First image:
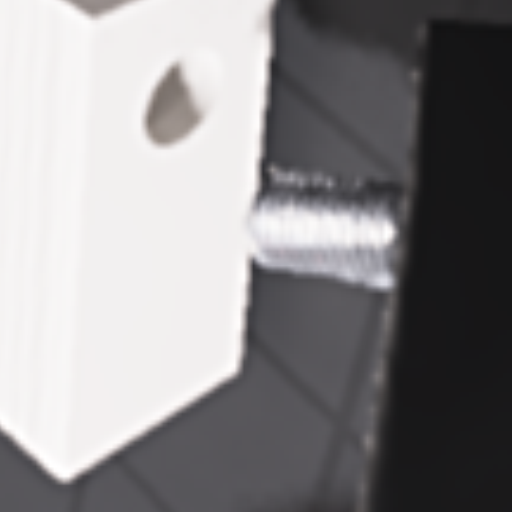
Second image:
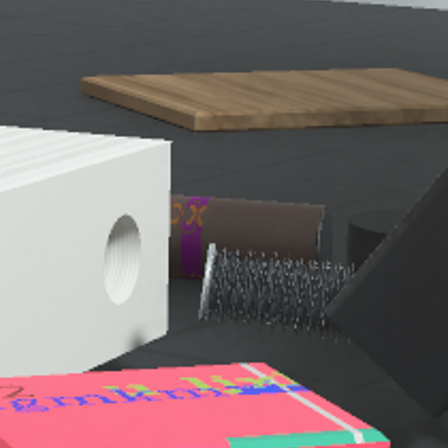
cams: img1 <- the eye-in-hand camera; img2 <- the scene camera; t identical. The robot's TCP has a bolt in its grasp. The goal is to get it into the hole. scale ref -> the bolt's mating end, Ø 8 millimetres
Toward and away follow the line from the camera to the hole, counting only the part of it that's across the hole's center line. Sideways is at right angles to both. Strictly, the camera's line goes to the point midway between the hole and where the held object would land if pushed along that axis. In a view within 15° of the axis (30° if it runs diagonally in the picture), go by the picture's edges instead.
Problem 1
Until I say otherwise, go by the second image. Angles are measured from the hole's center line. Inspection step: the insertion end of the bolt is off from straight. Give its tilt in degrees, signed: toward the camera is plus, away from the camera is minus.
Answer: 22°

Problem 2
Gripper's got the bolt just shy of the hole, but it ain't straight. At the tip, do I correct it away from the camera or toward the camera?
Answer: Away

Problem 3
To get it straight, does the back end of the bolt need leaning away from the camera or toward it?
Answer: Toward the camera

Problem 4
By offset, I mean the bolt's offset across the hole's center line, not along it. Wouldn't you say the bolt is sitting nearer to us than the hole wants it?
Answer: Yes

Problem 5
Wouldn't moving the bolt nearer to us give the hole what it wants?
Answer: No

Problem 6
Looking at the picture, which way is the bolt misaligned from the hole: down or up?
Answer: Down

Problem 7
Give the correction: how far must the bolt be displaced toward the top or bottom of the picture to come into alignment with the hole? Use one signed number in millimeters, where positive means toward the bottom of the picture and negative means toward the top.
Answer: -1.3 mm

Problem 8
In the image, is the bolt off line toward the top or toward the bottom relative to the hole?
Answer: Toward the bottom

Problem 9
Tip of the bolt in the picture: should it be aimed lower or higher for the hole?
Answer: lower
